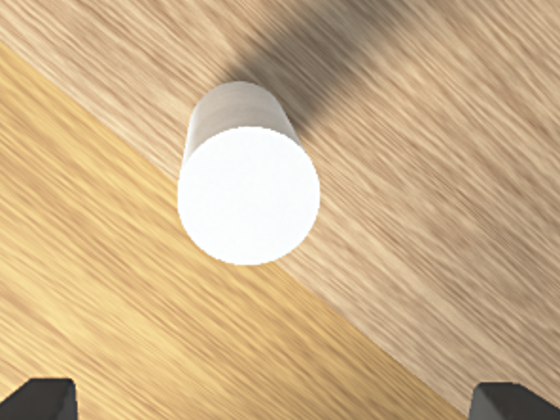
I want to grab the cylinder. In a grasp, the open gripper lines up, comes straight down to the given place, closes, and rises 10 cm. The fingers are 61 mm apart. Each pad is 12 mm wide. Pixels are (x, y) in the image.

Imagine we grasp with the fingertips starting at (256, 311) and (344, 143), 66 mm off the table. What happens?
A finger catches its edge, and pushes it aside.
